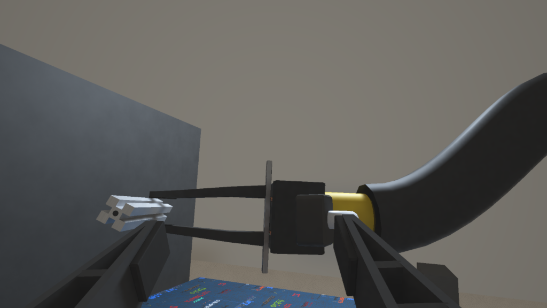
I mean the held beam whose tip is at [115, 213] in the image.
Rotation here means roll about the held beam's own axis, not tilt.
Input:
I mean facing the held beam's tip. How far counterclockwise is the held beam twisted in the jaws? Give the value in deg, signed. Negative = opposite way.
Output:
-25
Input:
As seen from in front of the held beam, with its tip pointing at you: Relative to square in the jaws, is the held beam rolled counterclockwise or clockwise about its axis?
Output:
Clockwise
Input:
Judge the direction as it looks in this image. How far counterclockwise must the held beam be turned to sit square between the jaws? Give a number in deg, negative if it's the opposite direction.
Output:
+25
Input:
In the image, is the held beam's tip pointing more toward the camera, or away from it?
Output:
Toward
